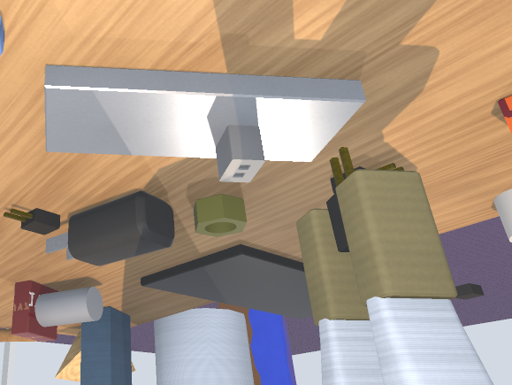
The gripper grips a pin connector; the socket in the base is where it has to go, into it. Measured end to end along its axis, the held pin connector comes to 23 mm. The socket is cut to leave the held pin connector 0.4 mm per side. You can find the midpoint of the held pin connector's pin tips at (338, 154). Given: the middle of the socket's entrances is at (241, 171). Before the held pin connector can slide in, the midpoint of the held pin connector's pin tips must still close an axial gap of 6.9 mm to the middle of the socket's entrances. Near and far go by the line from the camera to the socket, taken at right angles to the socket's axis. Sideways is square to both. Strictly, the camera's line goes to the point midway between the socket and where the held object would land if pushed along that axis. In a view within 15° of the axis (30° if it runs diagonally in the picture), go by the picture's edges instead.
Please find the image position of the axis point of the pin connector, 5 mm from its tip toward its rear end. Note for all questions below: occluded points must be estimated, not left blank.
(343, 172)
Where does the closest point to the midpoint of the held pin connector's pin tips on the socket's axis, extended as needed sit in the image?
(244, 193)
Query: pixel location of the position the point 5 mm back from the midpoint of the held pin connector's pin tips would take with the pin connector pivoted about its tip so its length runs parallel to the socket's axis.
(342, 172)
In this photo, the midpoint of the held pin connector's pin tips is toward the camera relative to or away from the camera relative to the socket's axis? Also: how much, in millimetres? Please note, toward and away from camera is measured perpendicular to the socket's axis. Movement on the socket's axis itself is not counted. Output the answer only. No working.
16.0 mm toward
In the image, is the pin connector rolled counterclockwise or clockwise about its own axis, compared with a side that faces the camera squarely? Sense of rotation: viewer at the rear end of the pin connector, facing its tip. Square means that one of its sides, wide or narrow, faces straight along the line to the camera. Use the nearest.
clockwise
